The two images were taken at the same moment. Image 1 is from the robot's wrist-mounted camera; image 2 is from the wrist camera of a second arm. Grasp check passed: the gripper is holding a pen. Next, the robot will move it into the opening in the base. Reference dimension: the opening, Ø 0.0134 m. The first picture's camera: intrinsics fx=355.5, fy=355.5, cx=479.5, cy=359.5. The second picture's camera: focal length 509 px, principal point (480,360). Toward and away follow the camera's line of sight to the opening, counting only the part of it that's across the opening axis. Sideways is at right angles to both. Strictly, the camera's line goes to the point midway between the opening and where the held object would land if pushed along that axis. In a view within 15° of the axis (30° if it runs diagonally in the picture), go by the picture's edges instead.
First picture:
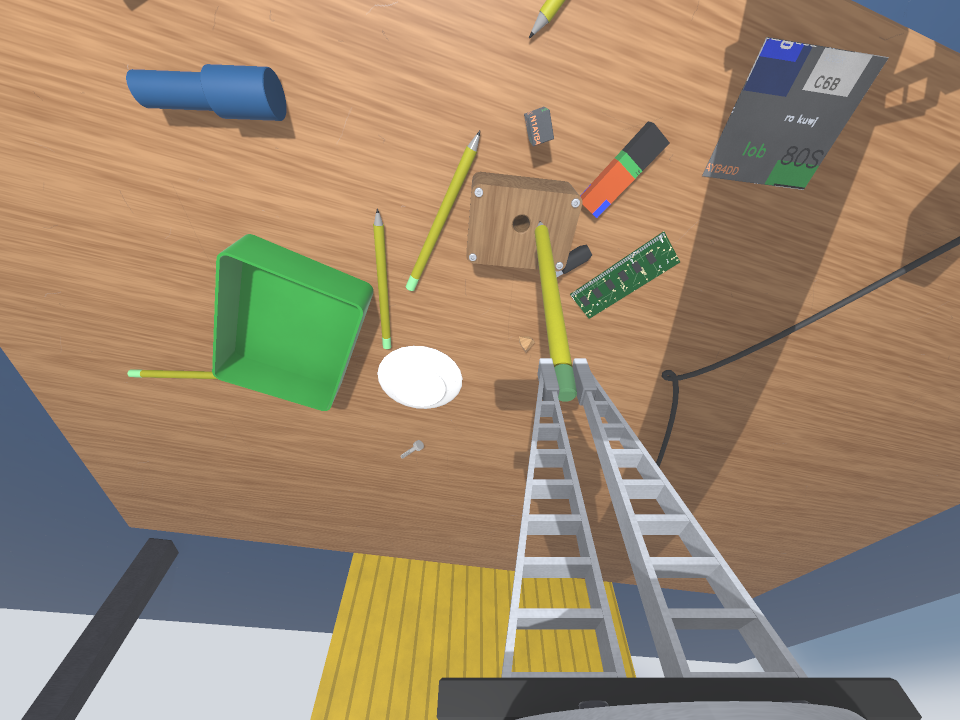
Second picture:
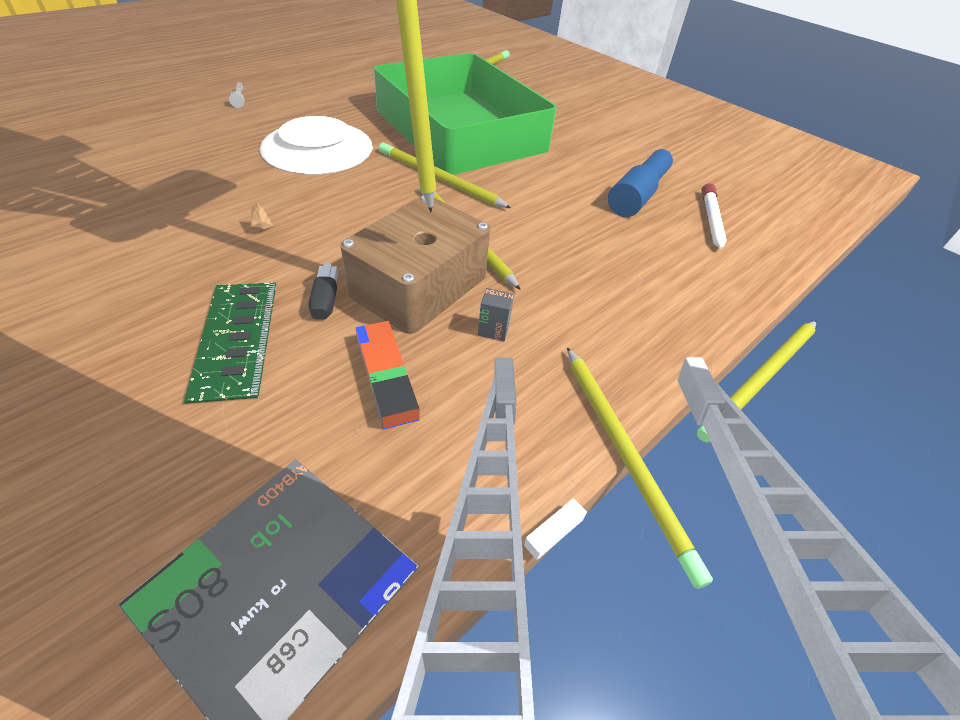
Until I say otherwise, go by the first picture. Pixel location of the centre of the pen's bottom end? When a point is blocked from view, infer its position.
(539,221)
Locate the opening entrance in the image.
(521,224)
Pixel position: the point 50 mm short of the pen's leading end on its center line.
(546,262)
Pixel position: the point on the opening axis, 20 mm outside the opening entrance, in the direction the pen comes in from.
(523,233)
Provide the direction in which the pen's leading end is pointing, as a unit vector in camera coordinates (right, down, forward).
[0.04, -0.75, 0.66]
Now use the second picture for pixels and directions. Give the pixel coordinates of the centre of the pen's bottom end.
(430,212)
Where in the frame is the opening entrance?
(425,238)
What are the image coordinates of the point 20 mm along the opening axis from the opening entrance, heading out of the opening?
(424,210)
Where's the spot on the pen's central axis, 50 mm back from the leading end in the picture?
(420,121)
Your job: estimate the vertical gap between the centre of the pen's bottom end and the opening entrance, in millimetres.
28 mm
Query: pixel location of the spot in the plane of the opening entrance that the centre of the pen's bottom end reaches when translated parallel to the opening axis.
(430,251)
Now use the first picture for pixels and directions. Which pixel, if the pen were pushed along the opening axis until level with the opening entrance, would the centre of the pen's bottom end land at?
(535,209)
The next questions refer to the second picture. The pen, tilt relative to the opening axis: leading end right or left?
right
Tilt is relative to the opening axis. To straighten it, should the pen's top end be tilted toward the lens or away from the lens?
Toward the lens, 7 degrees.
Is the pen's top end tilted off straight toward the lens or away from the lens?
Away from the lens, 7 degrees.
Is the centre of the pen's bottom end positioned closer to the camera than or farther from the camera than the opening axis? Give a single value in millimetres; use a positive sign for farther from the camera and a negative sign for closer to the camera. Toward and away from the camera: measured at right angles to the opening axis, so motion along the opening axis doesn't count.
-14
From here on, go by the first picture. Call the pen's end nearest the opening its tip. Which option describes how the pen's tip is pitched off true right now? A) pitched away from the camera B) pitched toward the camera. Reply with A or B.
B
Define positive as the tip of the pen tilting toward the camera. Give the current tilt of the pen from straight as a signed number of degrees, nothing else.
7
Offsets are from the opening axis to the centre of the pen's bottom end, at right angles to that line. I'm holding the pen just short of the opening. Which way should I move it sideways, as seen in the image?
Left.
